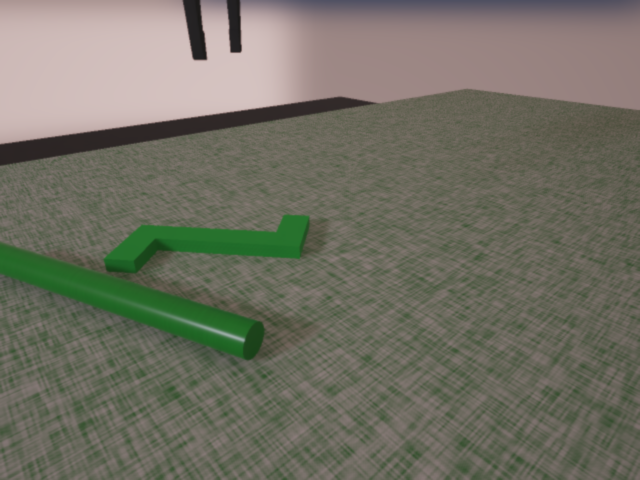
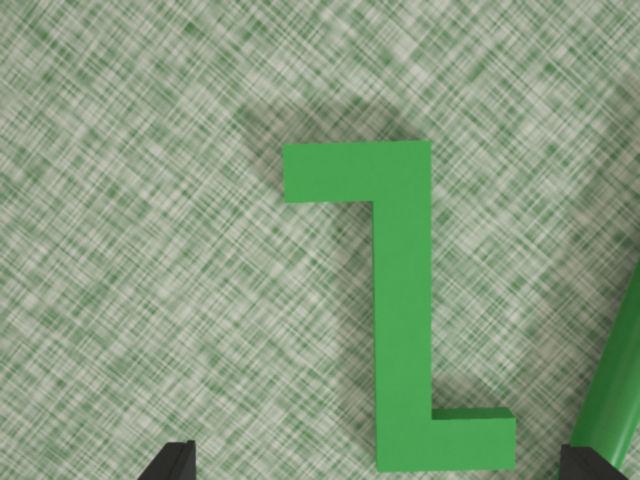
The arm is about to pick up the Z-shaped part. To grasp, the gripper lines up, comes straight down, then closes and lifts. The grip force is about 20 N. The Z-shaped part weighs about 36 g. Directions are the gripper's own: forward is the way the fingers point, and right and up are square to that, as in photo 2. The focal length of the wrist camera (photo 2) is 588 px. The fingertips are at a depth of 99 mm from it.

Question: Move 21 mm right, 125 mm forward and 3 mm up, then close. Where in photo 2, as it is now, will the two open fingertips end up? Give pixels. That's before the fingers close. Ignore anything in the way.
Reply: (321, 282) and (482, 284)

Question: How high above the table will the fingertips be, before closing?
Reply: 5 mm

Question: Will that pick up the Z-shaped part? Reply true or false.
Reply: true

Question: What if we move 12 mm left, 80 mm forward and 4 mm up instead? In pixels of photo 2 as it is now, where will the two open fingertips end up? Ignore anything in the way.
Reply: (212, 309) and (414, 311)
